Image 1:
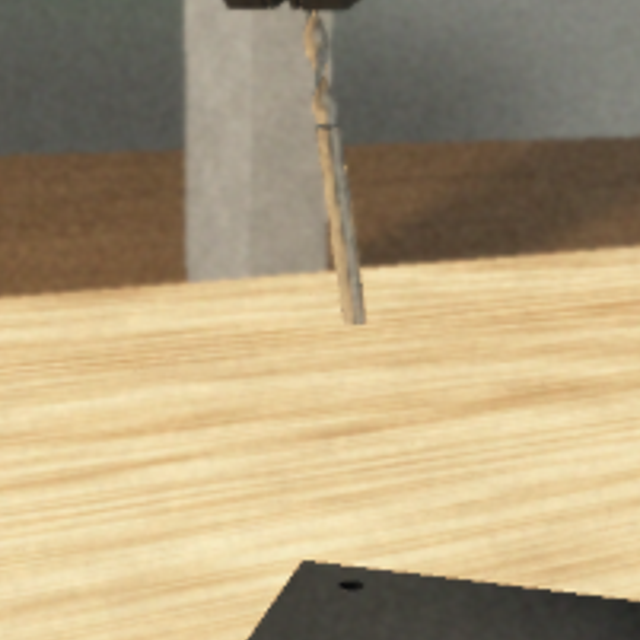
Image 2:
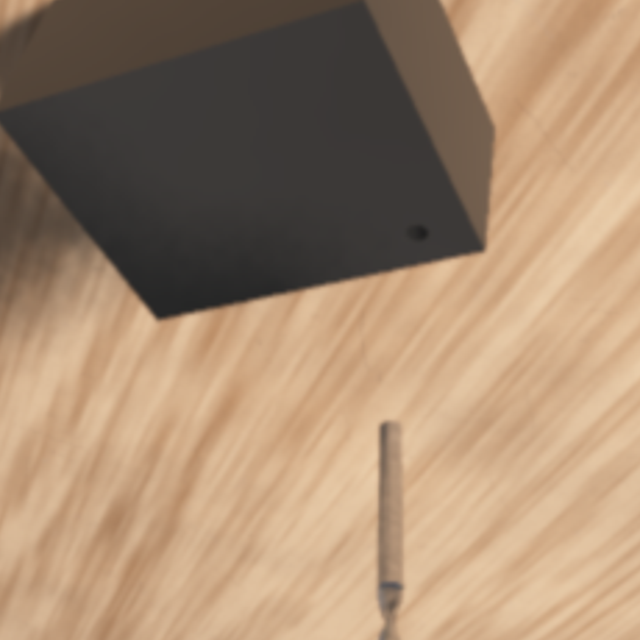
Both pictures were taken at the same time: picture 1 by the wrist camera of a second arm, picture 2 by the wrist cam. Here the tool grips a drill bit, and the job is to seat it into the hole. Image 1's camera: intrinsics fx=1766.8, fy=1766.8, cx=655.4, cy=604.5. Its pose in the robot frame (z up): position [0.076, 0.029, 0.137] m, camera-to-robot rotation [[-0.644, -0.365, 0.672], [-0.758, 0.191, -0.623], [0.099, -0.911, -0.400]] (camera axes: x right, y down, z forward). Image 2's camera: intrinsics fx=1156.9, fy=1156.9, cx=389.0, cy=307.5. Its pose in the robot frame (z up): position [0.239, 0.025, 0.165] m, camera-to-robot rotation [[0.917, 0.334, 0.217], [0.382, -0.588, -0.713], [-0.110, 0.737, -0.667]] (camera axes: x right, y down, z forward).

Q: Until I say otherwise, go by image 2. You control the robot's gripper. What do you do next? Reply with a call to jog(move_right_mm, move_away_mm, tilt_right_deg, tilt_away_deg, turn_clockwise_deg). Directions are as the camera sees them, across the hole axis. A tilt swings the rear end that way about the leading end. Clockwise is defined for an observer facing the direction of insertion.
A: jog(0.1, 1.1, -6, 8, 0)
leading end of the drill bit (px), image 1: (355, 324)
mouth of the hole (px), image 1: (351, 585)
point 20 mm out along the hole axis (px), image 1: (355, 456)
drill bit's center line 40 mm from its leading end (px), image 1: (313, 20)
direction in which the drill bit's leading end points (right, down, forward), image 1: [0.06, 0.89, 0.46]
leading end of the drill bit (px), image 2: (390, 426)
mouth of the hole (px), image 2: (417, 232)
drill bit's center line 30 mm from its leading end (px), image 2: (390, 612)
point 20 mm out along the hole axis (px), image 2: (404, 325)
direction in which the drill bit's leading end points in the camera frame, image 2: [0.00, -0.65, 0.76]
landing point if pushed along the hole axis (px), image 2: (417, 228)
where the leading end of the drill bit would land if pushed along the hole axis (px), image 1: (347, 587)

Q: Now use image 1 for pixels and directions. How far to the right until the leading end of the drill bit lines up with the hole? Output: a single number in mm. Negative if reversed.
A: 0.6

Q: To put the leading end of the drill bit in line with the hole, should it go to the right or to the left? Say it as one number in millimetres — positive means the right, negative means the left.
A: 0.6

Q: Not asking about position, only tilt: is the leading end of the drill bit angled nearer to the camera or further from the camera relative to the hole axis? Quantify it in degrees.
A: further, 2°
